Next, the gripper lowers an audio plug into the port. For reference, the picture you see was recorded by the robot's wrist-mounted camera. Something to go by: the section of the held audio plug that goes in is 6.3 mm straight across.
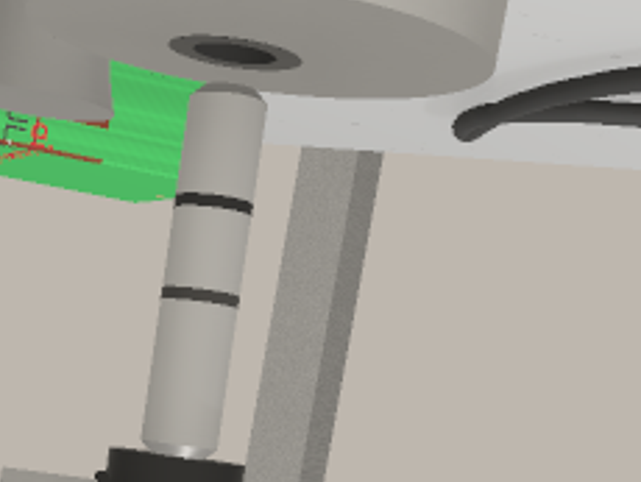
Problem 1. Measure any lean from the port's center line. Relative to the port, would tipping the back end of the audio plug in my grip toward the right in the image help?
No
